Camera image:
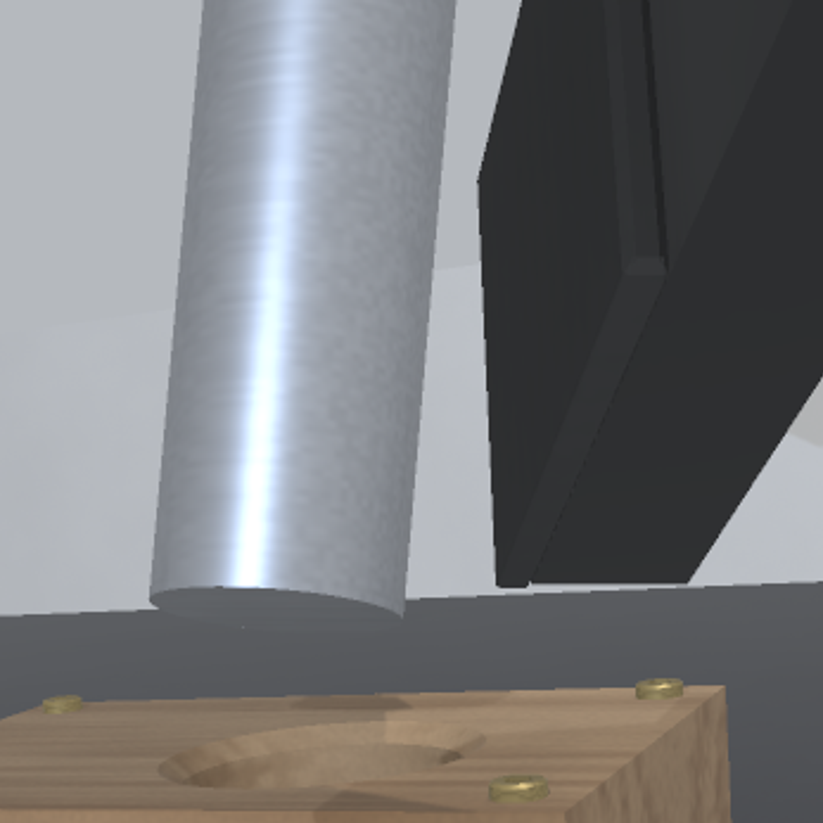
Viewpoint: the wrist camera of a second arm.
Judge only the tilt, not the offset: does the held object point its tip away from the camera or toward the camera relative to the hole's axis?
Toward
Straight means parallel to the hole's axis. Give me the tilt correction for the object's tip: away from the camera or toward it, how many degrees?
Away from the camera, 16°
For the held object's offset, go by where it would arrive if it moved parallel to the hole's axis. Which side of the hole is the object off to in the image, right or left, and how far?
Left, 3 mm
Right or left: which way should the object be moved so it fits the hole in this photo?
right
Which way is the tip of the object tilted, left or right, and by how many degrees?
Left, 10 degrees
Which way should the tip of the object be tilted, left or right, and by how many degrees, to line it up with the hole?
Right, 10 degrees
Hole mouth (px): (320, 752)
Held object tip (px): (275, 611)
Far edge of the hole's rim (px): (317, 728)
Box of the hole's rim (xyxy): [178, 724, 465, 784]
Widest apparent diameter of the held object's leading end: 253 px
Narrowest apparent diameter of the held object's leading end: 42 px
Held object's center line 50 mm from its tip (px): (320, 100)
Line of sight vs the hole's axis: 79°
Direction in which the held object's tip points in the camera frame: [-0.09, 1.00, -0.03]
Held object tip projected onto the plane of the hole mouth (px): (289, 754)
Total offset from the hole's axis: 3 mm
